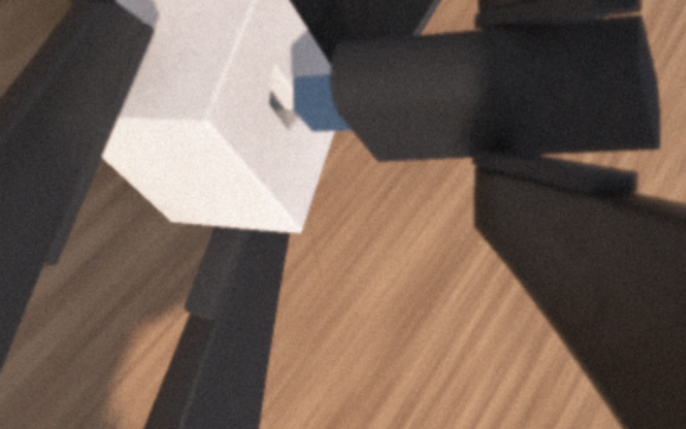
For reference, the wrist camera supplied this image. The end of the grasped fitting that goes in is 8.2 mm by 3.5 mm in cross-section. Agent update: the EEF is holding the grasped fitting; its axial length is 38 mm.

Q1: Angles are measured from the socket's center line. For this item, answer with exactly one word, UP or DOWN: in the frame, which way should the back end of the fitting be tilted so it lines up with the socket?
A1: DOWN

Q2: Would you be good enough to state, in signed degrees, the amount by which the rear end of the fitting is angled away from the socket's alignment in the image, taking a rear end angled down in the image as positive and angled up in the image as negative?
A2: -5°

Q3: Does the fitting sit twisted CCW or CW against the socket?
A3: It sits twisted 6° CCW.

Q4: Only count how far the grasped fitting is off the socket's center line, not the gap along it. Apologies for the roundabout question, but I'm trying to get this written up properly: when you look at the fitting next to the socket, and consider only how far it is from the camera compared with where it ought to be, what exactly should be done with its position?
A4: Move it farther from the camera

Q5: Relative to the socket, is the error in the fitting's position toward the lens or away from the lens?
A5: Toward the lens

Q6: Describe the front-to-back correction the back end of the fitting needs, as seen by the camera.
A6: Leaning toward the camera

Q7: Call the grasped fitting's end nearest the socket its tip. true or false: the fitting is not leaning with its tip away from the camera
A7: true
